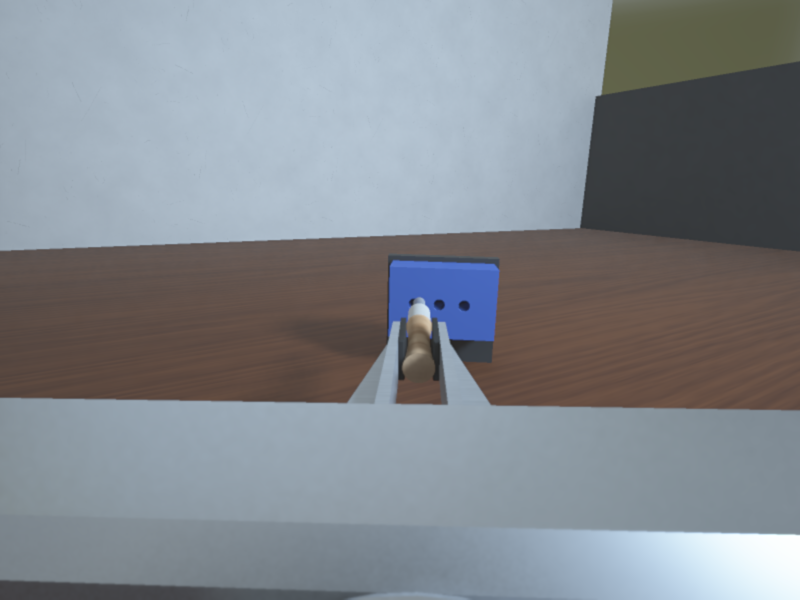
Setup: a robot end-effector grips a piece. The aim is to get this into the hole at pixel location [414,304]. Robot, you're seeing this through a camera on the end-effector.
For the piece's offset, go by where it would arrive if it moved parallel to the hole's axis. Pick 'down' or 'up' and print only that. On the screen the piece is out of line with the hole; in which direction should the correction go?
down
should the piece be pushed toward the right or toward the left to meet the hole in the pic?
toward the left
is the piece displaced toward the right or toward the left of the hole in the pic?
toward the right
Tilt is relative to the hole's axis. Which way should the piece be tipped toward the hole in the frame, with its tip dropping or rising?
dropping
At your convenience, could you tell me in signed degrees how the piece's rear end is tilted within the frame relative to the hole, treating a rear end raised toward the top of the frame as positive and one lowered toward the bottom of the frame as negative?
-2°
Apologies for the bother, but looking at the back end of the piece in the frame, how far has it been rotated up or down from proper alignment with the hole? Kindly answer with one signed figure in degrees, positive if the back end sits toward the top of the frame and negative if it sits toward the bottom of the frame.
-2°
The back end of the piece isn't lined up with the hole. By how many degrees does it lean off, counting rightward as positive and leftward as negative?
+2°
